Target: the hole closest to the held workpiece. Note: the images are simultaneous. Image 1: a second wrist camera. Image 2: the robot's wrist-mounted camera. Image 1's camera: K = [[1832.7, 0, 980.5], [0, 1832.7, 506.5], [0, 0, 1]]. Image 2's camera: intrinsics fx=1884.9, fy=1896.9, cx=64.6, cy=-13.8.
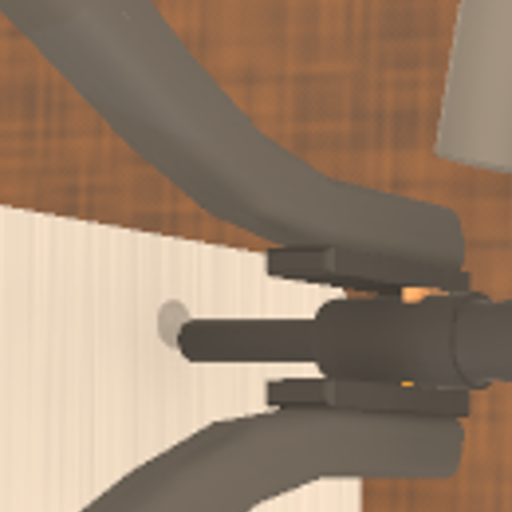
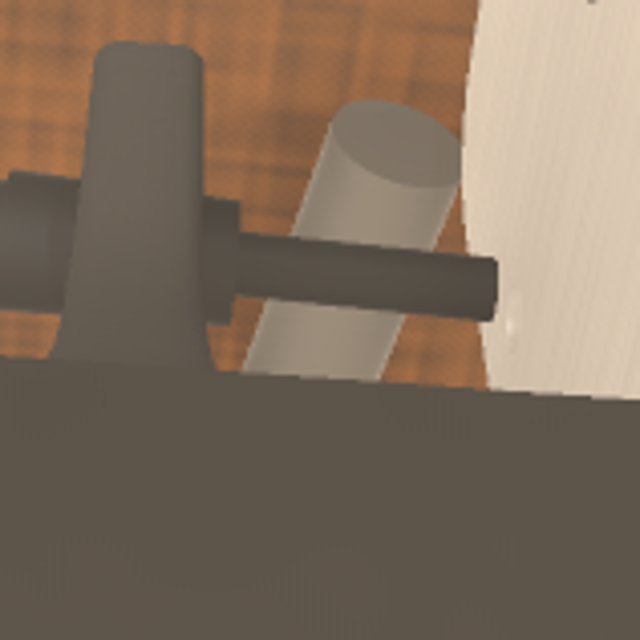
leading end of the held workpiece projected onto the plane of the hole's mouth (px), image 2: (515, 291)
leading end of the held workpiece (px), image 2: (493, 290)
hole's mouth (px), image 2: (513, 318)
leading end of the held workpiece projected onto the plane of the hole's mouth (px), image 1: (179, 341)
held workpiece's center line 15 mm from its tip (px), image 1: (340, 341)
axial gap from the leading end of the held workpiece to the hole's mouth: 1.3 mm
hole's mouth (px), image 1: (174, 324)
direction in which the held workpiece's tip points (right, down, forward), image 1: [-0.96, -0.03, 0.28]
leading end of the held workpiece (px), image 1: (191, 341)
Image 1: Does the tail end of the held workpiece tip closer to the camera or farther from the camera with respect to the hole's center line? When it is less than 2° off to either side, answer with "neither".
neither
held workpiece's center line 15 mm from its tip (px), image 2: (231, 262)
